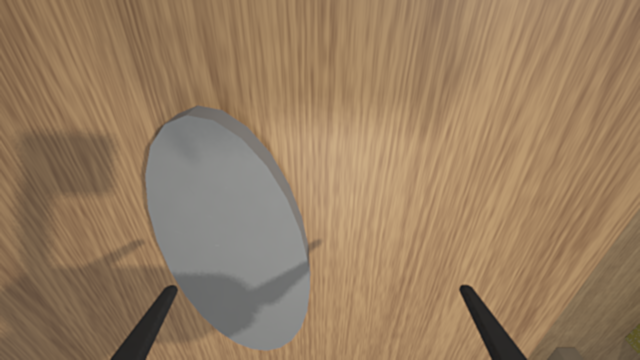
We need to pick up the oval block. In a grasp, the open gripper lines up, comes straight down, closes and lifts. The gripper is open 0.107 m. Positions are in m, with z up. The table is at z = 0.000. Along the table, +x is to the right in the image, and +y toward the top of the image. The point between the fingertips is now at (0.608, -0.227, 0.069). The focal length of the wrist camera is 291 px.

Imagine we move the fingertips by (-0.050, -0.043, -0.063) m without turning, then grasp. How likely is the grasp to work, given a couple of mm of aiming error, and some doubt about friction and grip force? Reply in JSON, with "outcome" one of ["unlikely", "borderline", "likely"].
{"outcome": "likely"}

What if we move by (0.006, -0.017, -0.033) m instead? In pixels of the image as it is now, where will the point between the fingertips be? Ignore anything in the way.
(329, 255)

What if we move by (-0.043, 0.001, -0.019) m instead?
(219, 249)

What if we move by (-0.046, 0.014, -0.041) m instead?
(221, 195)

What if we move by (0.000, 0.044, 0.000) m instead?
(318, 193)
